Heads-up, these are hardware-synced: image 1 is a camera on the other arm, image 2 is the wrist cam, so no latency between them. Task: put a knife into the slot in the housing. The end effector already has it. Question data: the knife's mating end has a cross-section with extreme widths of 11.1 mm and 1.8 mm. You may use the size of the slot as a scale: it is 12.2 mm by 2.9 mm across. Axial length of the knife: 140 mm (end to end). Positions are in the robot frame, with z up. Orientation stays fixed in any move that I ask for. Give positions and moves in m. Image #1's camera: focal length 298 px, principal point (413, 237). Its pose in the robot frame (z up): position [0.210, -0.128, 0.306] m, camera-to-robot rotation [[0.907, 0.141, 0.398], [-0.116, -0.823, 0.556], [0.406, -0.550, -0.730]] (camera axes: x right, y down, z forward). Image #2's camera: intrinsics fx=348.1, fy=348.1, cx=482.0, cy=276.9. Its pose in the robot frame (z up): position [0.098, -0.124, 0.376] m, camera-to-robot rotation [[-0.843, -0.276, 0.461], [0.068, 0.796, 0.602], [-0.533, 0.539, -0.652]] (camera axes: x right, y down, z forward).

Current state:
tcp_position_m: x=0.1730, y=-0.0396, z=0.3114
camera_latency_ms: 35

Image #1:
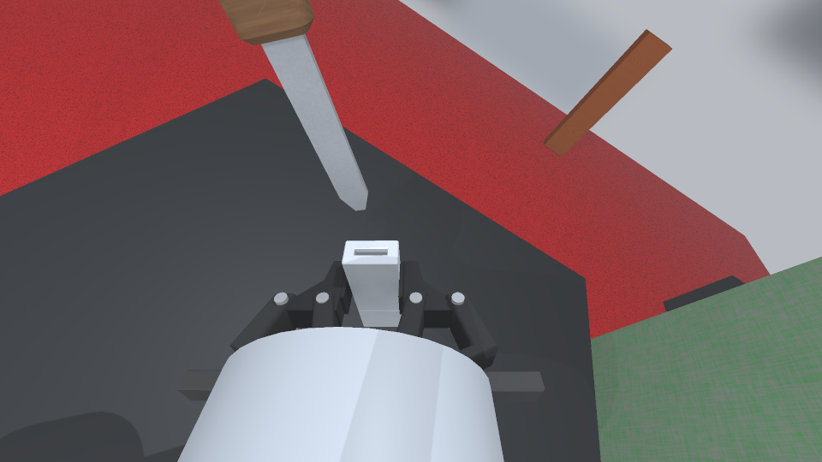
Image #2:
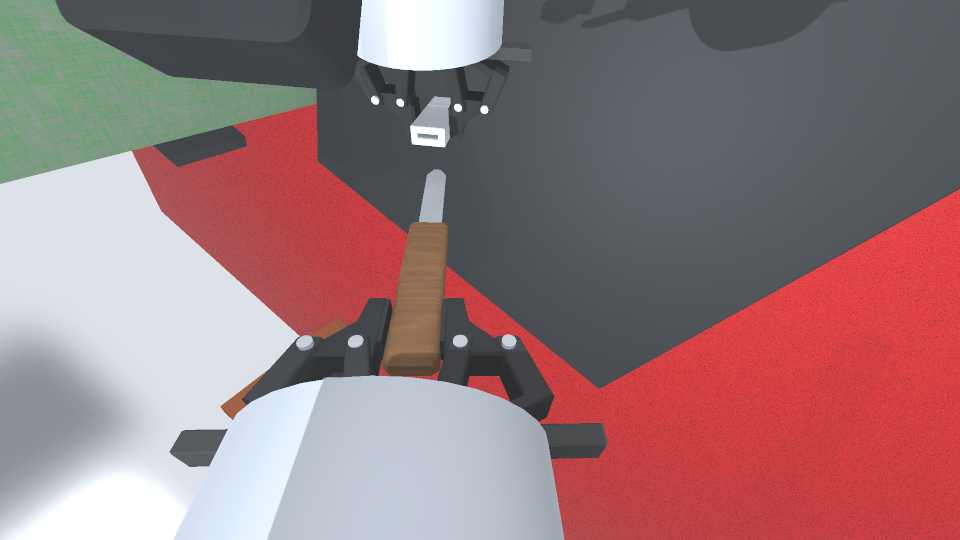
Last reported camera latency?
35 ms
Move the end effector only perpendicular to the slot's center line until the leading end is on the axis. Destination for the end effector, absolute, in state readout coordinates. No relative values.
x=0.1752, y=-0.0587, z=0.3142
